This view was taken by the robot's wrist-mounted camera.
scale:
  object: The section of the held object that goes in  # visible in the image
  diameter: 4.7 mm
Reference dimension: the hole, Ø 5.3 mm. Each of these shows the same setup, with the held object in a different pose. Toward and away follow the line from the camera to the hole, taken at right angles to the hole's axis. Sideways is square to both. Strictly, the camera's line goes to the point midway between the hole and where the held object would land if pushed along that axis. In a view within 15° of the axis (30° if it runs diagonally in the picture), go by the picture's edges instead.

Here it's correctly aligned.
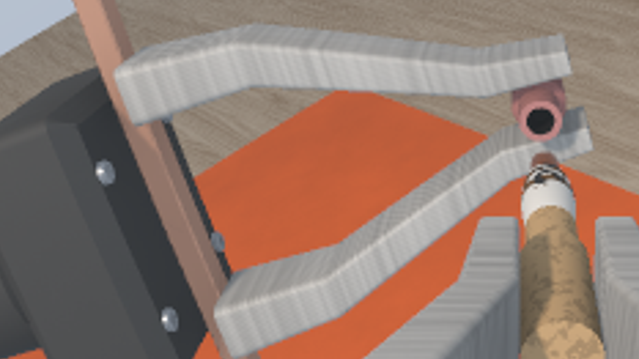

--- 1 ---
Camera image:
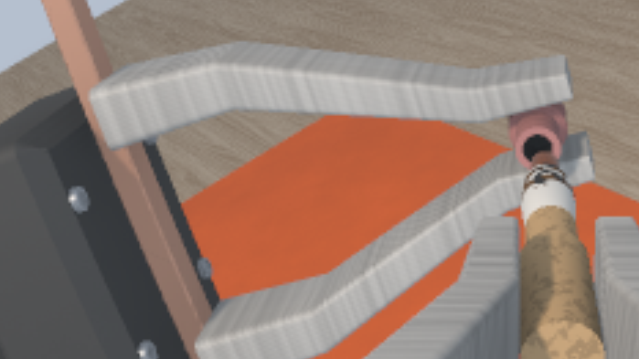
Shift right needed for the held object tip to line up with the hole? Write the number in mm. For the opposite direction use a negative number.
-1.2
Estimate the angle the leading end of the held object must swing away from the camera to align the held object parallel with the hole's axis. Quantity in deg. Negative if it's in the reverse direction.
0
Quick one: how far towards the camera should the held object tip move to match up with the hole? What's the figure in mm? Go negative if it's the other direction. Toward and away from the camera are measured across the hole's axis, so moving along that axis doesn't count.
-0.7
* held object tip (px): (544, 164)
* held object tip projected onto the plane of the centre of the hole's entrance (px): (544, 145)

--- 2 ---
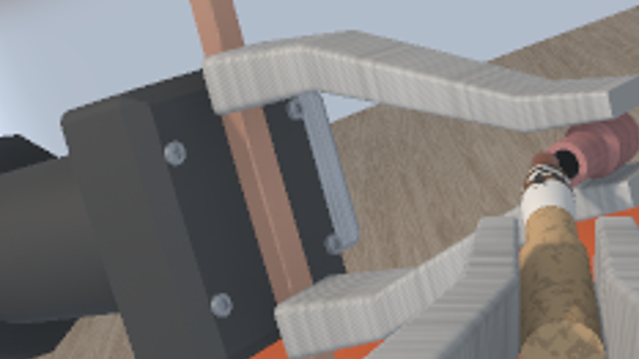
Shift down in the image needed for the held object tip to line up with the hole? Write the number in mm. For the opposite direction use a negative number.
1.9
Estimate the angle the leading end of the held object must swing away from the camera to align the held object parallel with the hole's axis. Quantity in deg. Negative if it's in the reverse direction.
-21
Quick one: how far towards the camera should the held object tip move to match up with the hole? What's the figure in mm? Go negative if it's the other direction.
1.7
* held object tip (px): (544, 164)
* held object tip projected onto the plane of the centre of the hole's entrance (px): (551, 160)

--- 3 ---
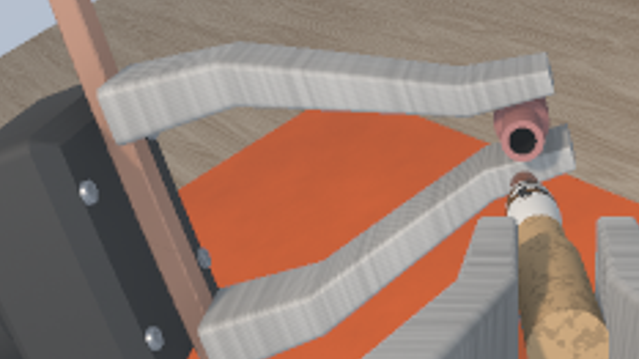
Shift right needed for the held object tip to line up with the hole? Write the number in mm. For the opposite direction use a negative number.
0.0
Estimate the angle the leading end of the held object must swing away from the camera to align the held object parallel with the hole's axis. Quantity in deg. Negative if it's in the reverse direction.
-4
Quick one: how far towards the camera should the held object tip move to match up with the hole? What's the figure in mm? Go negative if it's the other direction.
0.0
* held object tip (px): (524, 183)
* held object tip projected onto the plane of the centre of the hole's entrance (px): (522, 141)

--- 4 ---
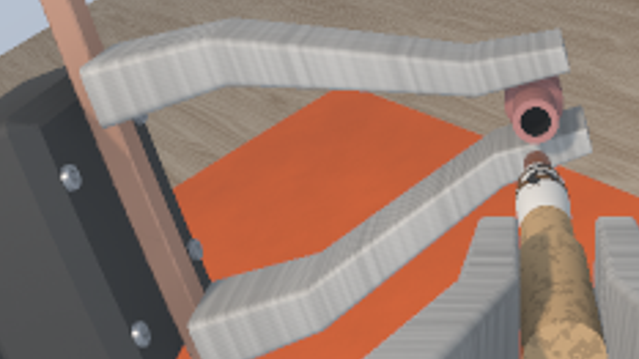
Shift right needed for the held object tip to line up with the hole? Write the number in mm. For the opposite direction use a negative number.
0.4
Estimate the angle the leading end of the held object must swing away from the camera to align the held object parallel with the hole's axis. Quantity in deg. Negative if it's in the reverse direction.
0
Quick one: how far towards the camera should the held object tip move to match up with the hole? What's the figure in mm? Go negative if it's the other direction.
4.1
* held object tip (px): (536, 163)
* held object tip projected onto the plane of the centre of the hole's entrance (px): (535, 143)

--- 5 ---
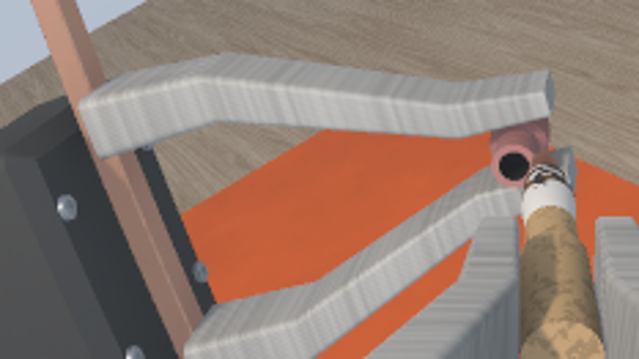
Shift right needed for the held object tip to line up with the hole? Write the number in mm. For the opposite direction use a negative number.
-5.2
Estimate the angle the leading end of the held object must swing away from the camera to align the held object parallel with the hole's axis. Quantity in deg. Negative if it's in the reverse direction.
-1
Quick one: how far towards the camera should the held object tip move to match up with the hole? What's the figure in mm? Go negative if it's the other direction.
-4.6
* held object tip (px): (544, 164)
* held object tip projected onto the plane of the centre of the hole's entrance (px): (547, 147)

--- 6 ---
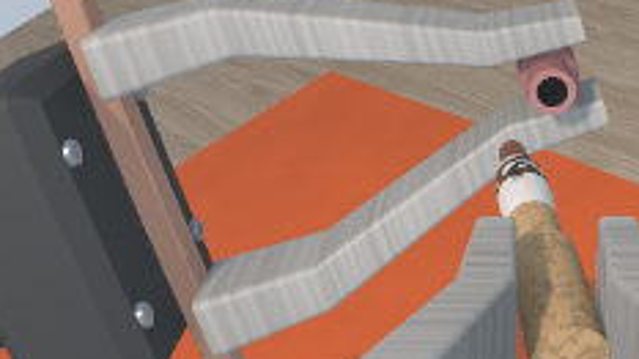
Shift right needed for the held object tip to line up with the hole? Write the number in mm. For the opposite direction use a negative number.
8.2
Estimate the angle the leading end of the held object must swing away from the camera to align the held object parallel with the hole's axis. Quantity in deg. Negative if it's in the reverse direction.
3
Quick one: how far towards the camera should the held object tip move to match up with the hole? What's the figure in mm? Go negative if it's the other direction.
7.4
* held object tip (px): (512, 152)
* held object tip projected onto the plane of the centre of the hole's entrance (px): (511, 137)

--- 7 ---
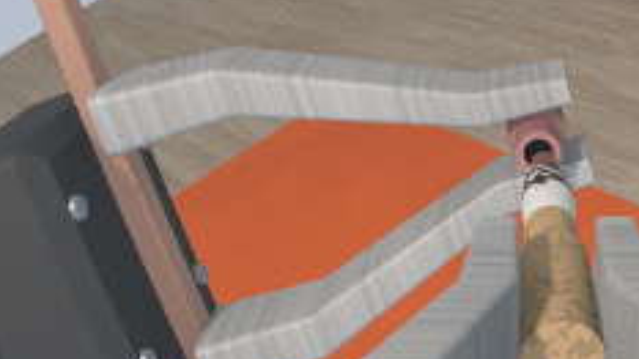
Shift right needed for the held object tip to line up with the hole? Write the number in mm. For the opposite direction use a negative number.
-0.9
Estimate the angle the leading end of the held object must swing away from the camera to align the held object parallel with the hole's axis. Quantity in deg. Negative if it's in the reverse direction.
0
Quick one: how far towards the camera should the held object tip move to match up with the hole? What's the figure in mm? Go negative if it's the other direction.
-1.7
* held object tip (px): (544, 164)
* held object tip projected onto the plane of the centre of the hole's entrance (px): (542, 144)
